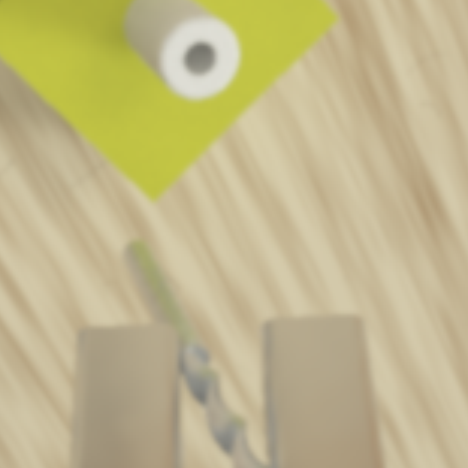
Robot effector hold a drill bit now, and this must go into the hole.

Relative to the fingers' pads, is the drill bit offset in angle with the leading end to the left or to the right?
left
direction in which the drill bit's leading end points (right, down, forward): [-0.18, -0.49, 0.86]
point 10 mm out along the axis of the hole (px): (227, 83)
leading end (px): (136, 252)
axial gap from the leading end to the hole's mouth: 1.8 mm
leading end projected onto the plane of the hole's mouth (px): (132, 246)
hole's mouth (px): (200, 59)
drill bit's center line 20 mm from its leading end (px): (181, 337)

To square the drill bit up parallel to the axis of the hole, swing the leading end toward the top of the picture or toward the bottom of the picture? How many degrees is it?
3° down

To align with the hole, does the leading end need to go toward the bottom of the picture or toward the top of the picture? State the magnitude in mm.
20.5 mm up

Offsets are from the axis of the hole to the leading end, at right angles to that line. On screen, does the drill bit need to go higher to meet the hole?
Yes
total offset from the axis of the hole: 21.6 mm
